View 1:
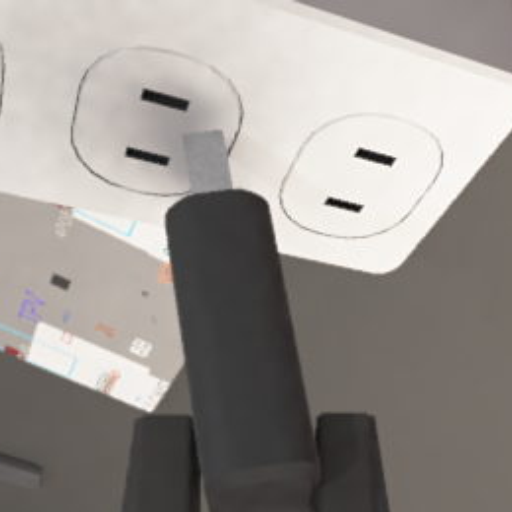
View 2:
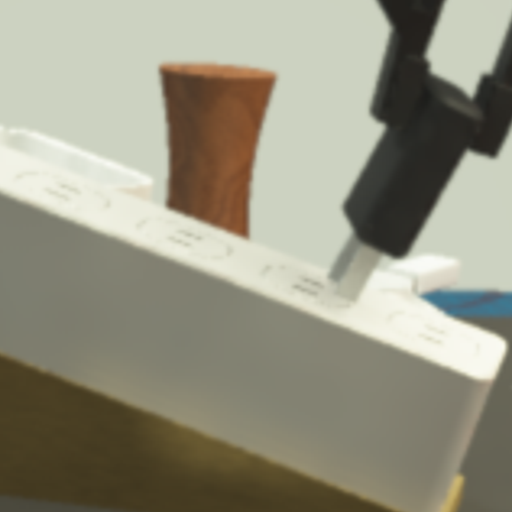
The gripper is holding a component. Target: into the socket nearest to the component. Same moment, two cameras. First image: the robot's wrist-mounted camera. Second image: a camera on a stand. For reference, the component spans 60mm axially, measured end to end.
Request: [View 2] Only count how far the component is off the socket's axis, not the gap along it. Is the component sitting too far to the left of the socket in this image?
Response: No
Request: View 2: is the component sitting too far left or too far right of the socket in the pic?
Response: too far right
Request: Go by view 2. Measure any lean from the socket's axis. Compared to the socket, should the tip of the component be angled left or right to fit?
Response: Right.
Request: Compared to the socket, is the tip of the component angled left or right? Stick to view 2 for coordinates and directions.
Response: Left.
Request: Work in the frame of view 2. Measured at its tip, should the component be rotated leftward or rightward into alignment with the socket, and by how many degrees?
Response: Rightward, 9°
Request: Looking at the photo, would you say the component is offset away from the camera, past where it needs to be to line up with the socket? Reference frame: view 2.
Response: No
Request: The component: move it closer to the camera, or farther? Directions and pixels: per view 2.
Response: Farther
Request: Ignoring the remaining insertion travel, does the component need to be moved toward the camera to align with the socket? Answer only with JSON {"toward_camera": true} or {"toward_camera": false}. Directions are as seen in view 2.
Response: {"toward_camera": false}
